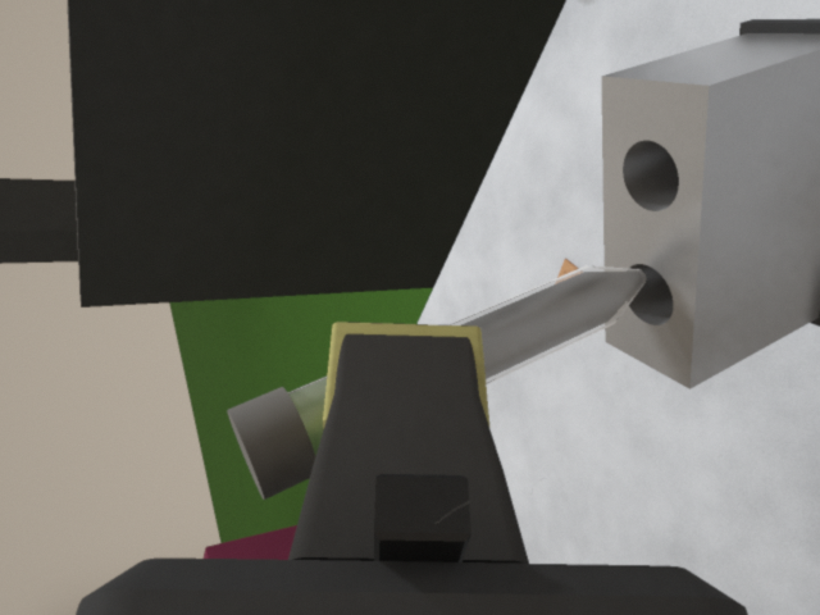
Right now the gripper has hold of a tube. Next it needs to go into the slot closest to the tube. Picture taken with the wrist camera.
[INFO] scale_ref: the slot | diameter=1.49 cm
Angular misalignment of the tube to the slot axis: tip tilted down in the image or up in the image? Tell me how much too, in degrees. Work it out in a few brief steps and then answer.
Tip at [640, 276]
50 mm back along its center line: [450, 362]
If it were straight, that would be at [450, 362]
The difference has a component of 0.0 px up in the image
At about 5.15 px/mm, that's 0.0 / 5.15 = 0.0 mm
Its back end leans asin(0.0 / 50) = 0° that way
Answer: 0 degrees
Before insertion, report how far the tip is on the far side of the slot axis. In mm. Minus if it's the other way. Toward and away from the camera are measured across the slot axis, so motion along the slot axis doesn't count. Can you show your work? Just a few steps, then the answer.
Tip at [640, 276], slot at [647, 295]
Gap along the axis ≈ 1.3 mm
Pushed straight in, it lands at [644, 274]
Its miss has a component of 7.0 px toward the camera
Scale that way ≈ 3.03 px/mm
Offset = 7.0 / 3.03 = 2.3 mm
Answer: -2.3
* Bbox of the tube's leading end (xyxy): [634, 269, 646, 283]
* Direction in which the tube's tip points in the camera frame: [0.87, -0.35, 0.35]
